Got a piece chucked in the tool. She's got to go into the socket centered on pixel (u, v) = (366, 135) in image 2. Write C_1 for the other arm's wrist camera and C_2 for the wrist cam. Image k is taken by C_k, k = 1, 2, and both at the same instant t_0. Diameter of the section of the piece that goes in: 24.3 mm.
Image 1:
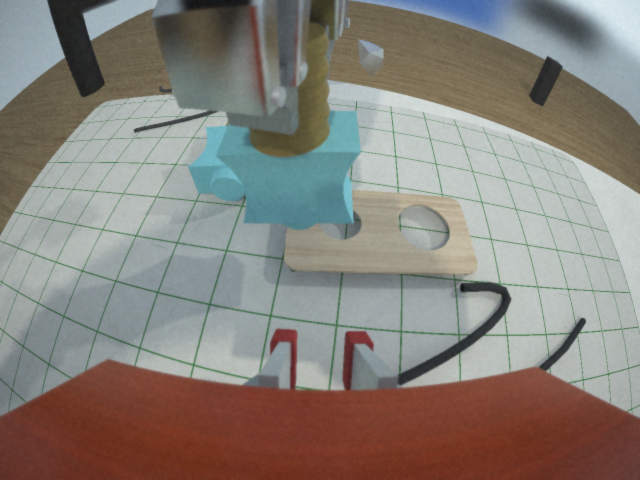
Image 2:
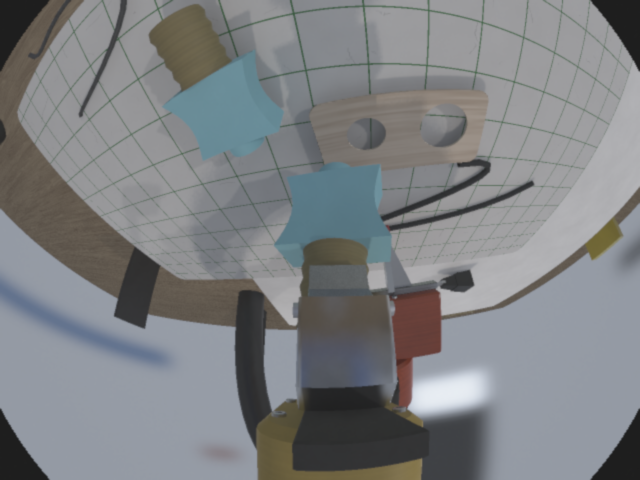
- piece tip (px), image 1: (300, 212)
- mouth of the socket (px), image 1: (340, 221)
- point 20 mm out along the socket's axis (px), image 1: (344, 201)
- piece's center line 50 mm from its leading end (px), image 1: (290, 139)
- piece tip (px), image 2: (336, 175)
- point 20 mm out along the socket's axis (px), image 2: (372, 152)
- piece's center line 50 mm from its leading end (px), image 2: (335, 245)
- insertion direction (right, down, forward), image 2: [-0.01, -0.85, 0.53]
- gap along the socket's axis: 23 mm
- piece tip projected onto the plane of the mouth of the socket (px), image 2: (334, 154)
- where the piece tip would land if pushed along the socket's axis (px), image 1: (301, 235)

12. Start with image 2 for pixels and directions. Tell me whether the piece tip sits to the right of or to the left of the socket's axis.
left

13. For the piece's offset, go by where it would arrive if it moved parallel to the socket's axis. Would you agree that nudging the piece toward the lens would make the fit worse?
No

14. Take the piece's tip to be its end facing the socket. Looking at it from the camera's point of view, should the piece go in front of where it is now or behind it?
front

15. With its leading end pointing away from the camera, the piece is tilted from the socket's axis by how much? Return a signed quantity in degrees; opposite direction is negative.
-1.8

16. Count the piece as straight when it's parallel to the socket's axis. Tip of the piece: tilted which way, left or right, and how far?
4.0° to the right
